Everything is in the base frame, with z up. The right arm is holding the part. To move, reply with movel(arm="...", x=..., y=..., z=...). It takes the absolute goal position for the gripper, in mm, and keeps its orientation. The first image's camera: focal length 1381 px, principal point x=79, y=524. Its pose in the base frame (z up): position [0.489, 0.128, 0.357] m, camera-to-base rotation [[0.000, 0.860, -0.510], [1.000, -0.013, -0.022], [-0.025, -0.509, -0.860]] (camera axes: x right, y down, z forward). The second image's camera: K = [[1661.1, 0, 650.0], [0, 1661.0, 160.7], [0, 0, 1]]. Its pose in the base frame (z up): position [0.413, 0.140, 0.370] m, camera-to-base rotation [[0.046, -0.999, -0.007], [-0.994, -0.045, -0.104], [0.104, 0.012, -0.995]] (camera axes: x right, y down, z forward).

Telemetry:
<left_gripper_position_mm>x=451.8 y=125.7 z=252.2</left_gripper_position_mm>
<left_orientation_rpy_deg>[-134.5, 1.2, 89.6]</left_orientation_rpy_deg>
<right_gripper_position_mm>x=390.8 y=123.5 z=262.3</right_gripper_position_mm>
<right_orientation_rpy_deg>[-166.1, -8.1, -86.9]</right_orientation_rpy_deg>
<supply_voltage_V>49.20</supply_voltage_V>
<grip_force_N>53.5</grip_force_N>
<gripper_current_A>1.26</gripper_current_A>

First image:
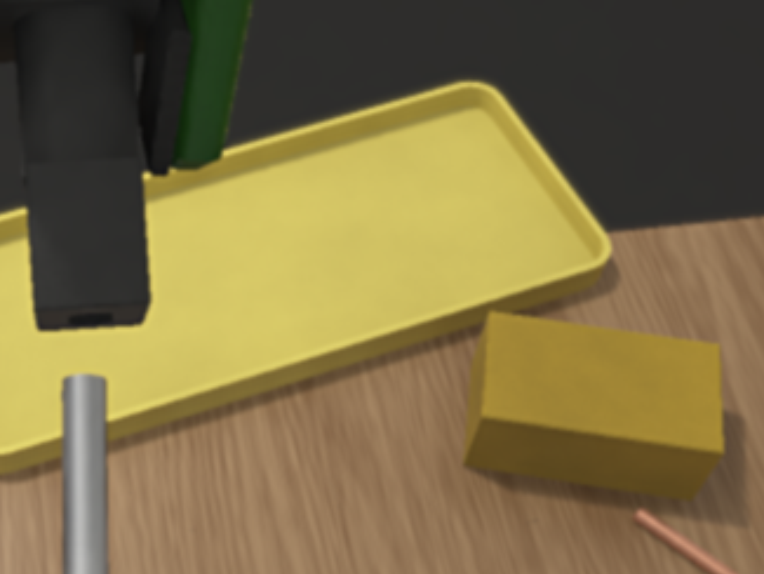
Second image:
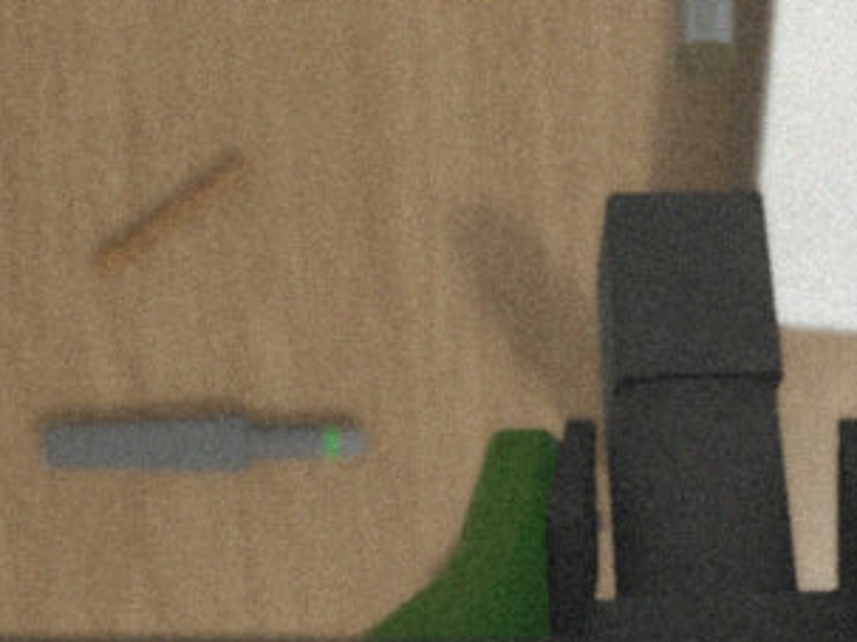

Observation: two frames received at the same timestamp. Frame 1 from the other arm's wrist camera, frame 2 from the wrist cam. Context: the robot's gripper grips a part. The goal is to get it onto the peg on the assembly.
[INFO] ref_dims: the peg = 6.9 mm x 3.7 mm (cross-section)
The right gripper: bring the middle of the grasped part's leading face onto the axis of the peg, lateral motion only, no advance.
movel(arm="right", x=394.0, y=122.9, z=271.1)
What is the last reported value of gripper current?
1.26 A
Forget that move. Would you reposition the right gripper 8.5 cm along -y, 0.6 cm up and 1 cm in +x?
movel(arm="right", x=400.8, y=38.5, z=268.3)
